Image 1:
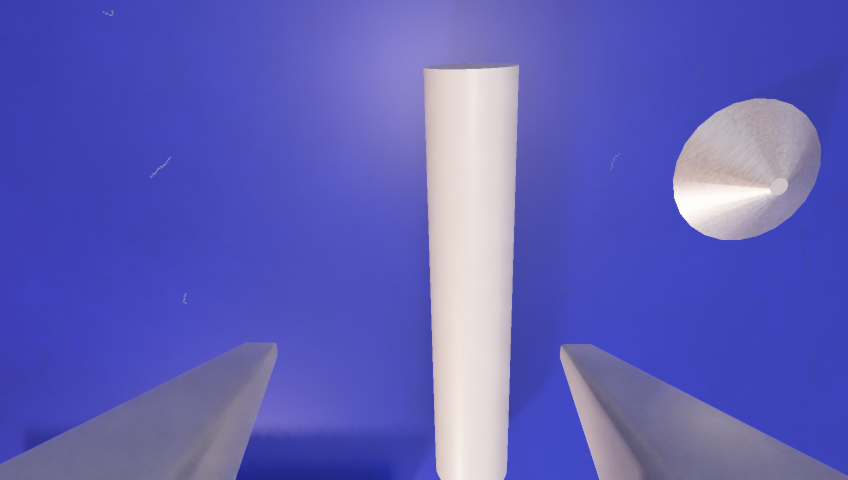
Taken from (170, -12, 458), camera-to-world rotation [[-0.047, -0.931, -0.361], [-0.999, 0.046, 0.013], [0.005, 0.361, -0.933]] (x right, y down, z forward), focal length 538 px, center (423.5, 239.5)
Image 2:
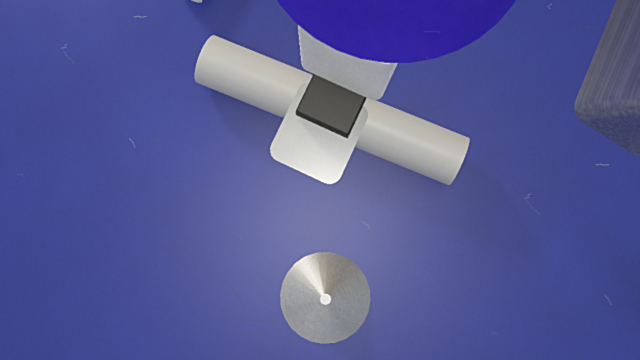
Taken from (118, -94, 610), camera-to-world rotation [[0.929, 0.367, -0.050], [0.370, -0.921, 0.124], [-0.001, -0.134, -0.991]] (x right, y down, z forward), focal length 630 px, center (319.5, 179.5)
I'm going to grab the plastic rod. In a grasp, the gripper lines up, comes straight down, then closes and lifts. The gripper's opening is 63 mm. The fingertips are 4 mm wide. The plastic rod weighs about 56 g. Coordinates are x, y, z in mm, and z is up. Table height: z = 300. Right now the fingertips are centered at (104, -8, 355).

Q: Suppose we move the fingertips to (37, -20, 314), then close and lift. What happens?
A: It's held firmly, and lifts cleanly.
